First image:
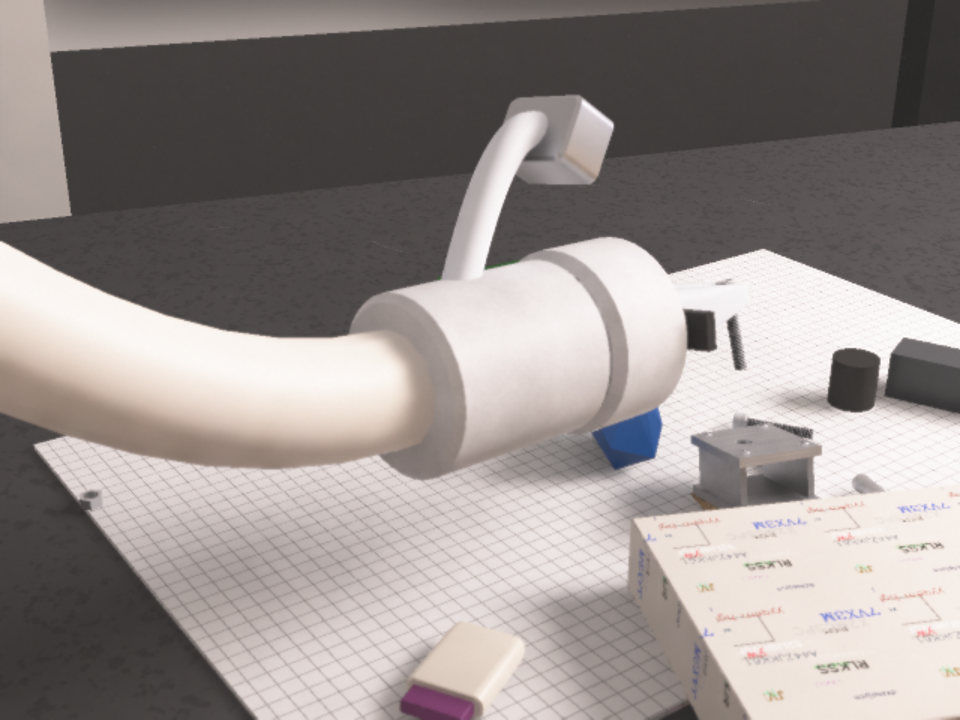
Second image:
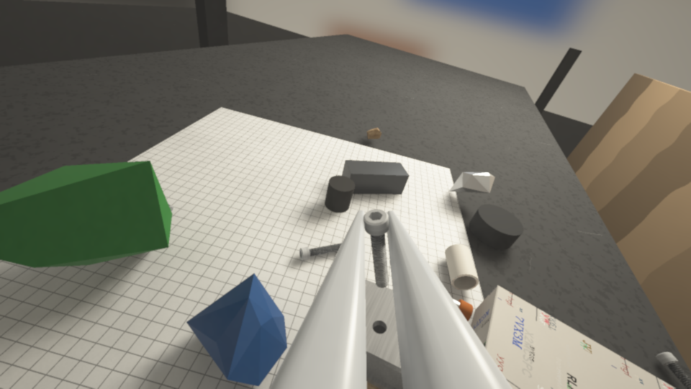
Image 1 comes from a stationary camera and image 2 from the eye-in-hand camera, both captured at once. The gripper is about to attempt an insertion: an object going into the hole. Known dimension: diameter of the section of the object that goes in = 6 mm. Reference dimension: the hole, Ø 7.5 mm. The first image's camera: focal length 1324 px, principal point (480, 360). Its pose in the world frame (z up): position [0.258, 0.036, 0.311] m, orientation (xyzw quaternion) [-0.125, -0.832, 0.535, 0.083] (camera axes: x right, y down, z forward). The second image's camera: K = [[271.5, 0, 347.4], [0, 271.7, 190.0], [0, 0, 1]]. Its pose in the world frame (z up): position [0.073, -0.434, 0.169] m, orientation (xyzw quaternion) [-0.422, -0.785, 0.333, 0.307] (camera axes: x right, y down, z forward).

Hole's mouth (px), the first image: (743, 442)
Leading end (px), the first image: (740, 369)
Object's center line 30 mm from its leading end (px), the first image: (729, 302)
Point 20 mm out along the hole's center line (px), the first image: (742, 398)
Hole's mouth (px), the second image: (379, 326)
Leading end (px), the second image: (382, 282)
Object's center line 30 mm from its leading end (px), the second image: (377, 235)
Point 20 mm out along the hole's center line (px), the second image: (381, 301)
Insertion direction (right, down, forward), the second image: [0.02, 0.86, 0.51]
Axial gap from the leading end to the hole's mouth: 33 mm
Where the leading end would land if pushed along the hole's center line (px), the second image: (379, 327)
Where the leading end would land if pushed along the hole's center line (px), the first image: (743, 442)
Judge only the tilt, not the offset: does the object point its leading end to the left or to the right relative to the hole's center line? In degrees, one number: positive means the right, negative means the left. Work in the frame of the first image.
8
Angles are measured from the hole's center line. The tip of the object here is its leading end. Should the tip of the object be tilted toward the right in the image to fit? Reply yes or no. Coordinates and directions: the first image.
no
